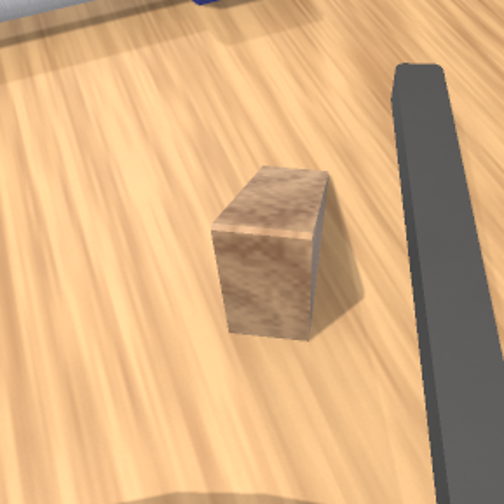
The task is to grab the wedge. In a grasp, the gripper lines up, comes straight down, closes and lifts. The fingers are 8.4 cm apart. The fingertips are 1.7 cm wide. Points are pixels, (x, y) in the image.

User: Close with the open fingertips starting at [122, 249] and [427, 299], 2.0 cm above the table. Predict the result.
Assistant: It's held firmly, and lifts cleanly.
